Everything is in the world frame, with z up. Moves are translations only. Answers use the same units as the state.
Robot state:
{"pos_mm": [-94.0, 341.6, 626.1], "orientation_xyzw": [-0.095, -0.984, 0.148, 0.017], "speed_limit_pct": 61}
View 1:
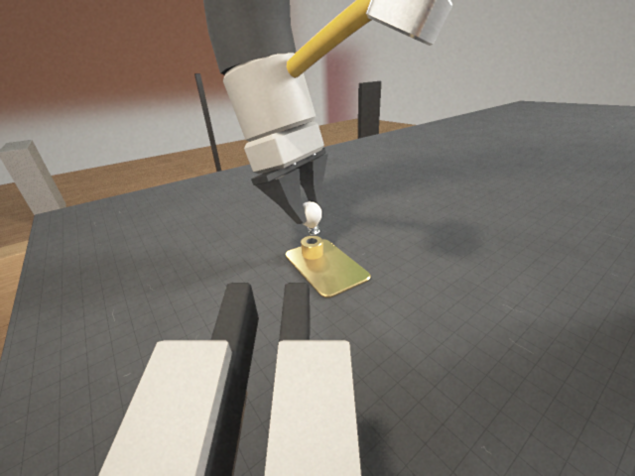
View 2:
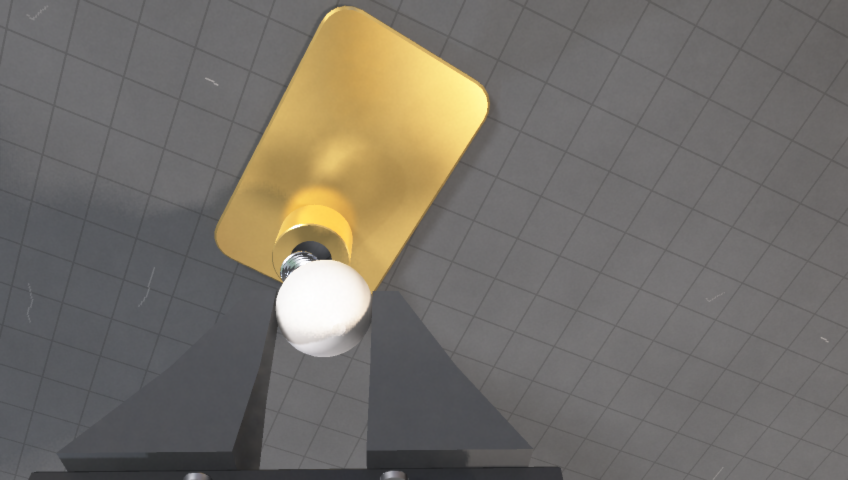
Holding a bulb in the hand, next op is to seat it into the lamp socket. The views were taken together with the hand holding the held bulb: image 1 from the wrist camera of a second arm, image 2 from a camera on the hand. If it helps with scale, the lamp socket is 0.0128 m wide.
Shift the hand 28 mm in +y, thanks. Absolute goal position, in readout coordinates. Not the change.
[-94.0, 369.6, 626.1]
